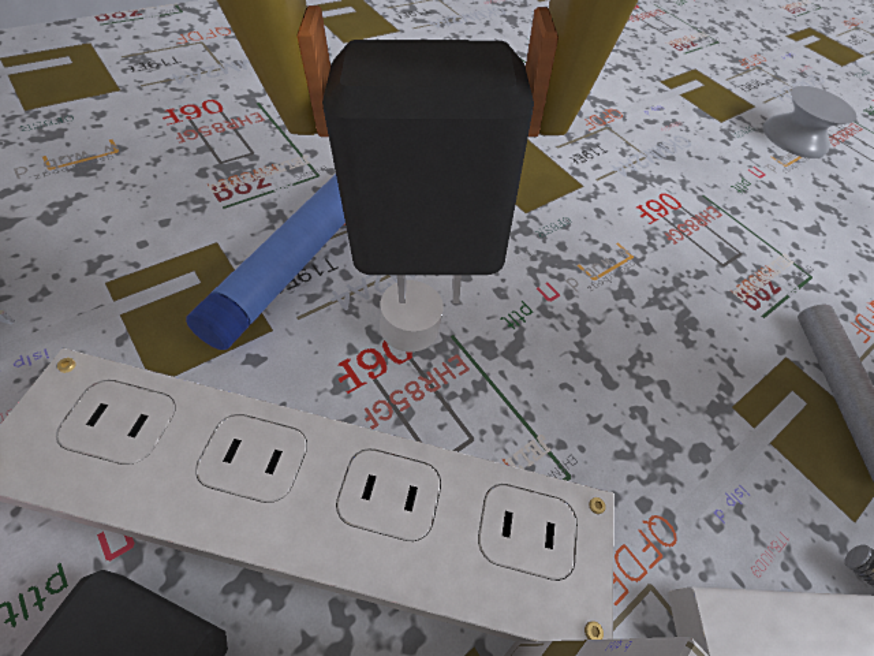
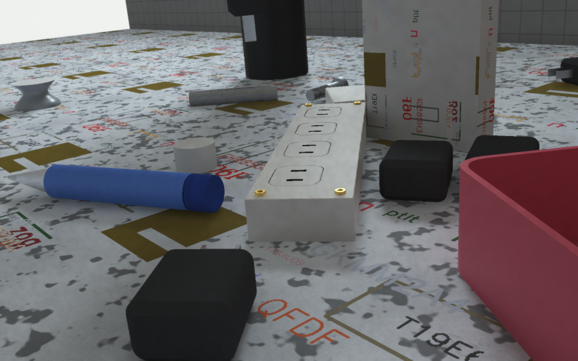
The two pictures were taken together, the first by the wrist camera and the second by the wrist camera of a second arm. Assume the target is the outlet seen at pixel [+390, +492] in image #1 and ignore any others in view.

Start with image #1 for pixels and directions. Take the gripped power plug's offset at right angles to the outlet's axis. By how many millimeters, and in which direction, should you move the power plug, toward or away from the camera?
34 mm toward the camera
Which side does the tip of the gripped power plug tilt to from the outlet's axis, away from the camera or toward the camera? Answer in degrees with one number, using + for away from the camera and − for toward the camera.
-1
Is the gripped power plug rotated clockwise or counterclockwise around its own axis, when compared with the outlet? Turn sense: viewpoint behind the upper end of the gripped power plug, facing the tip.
Counterclockwise
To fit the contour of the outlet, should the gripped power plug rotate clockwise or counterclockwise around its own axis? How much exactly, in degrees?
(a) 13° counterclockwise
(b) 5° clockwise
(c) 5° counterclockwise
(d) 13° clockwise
d
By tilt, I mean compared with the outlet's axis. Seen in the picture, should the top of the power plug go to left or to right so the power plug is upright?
right
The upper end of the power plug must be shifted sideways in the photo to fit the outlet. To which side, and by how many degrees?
Right, 7°
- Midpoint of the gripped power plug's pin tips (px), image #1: (429, 294)
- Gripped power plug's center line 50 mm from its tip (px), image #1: (428, 89)
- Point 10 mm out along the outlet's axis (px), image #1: (391, 483)
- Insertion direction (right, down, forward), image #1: [-0.13, 0.55, 0.82]
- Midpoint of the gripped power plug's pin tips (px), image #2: (250, 39)
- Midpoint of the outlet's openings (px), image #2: (316, 128)
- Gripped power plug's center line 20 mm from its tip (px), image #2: (246, 2)
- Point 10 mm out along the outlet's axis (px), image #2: (315, 111)
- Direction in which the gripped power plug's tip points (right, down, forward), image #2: [0.09, 0.90, 0.43]
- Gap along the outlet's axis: 53 mm
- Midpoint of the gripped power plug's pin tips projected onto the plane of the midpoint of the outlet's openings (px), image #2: (258, 131)
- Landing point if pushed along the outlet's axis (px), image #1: (411, 391)
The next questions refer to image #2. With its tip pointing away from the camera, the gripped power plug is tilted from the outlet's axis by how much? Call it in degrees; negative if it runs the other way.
7
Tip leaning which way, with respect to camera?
Away from the camera.
